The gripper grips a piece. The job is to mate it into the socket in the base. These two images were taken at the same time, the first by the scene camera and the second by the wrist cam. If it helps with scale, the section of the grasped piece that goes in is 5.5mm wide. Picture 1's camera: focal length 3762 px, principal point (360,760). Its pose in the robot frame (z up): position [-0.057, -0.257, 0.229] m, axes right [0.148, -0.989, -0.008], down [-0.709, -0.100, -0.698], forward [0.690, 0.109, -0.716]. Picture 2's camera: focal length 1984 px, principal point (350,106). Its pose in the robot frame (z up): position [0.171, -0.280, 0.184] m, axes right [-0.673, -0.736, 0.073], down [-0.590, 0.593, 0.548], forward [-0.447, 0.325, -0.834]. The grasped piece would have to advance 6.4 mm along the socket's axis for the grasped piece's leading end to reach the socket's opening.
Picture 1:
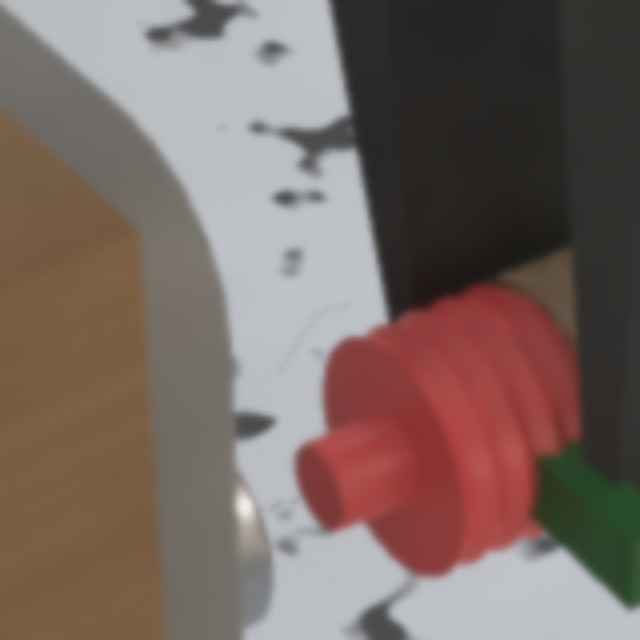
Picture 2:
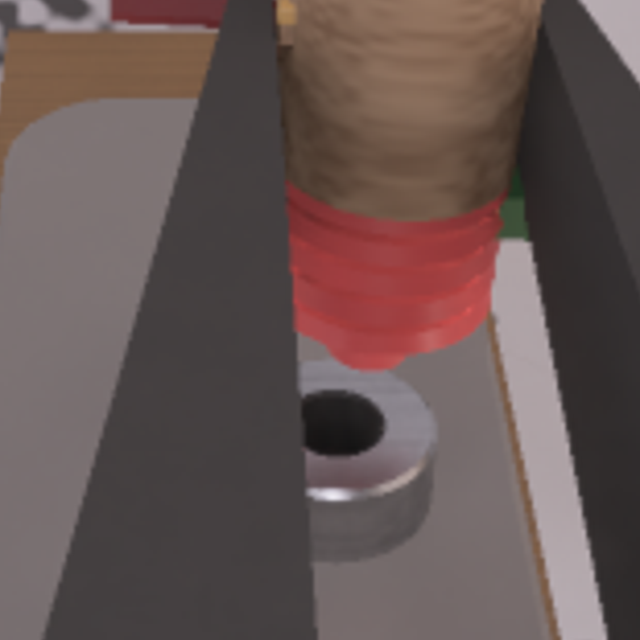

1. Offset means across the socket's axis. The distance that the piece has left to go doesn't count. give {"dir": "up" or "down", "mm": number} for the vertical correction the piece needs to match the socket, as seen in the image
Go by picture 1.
{"dir": "up", "mm": 1.5}

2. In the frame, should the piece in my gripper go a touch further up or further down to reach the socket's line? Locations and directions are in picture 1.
up

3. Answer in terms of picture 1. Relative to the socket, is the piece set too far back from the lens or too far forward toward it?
Too far forward toward the lens, 1.0 mm.

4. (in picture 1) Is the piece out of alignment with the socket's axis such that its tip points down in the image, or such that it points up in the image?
up

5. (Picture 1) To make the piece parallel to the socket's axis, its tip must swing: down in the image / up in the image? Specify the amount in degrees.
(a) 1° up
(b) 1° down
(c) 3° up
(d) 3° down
d
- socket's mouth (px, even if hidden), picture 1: (208,513)
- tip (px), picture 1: (318,488)
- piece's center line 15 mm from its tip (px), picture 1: (531,401)
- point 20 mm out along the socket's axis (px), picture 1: (487,378)
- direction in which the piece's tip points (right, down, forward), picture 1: [-0.83, 0.37, -0.41]
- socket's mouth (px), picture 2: (335,422)
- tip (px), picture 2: (367,346)
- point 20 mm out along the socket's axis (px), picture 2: (351,179)
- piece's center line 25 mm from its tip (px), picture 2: (409,10)
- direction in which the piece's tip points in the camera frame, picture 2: [-0.10, 0.86, 0.51]
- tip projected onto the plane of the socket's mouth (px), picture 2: (361,419)
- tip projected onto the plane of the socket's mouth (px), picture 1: (226,533)
